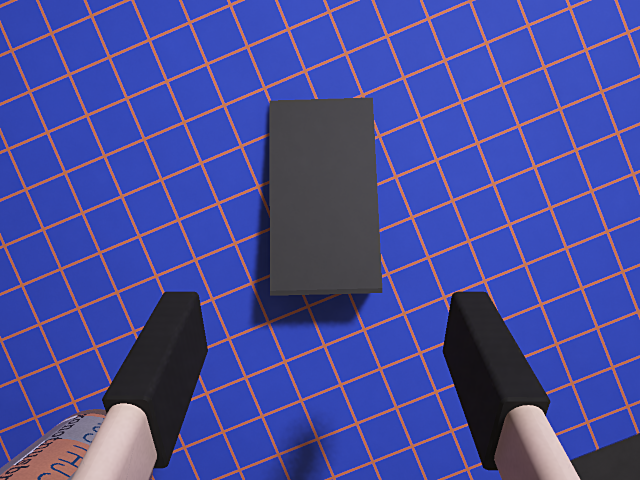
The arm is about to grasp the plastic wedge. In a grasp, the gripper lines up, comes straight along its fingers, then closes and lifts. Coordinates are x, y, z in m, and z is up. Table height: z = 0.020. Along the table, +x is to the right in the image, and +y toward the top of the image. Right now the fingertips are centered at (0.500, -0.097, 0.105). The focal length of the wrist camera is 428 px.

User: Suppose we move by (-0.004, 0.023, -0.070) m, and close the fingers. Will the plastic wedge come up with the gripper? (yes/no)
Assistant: yes
